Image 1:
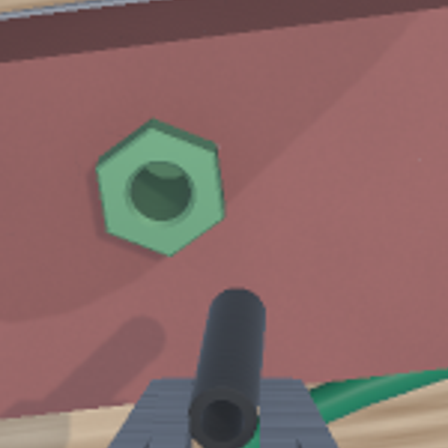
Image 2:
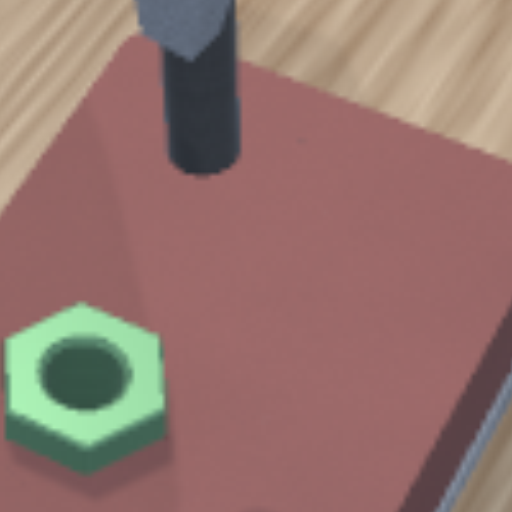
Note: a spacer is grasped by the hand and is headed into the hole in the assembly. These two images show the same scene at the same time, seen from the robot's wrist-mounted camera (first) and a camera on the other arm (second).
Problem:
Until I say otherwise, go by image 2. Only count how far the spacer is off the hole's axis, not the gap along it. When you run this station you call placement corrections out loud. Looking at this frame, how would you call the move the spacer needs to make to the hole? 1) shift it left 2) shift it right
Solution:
1

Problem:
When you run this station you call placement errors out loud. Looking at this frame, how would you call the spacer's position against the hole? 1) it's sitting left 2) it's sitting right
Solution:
2

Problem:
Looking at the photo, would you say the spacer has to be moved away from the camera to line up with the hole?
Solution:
No

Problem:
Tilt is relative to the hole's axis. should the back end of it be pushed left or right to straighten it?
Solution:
right

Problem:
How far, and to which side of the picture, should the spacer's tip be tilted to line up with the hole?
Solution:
6° to the left
